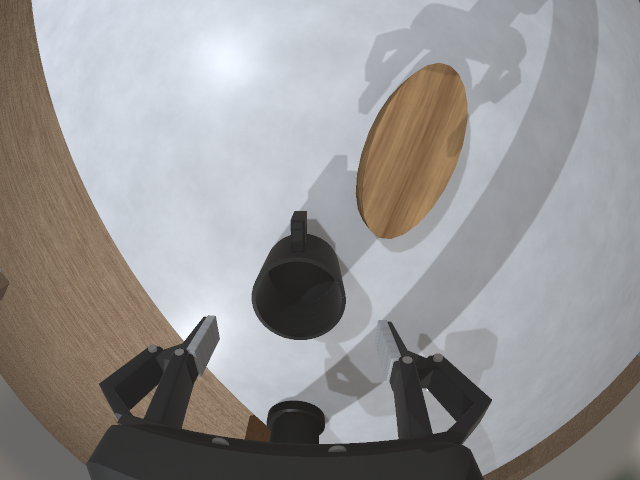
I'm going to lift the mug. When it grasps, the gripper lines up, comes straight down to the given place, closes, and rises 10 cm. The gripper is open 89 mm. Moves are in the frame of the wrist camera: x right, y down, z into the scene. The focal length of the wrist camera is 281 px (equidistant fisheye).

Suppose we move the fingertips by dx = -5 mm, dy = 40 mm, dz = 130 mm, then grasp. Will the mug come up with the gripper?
No.

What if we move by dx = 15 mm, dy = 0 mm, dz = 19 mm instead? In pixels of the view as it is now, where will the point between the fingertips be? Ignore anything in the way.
(322, 322)

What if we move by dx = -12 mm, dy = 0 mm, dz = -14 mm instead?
(269, 340)
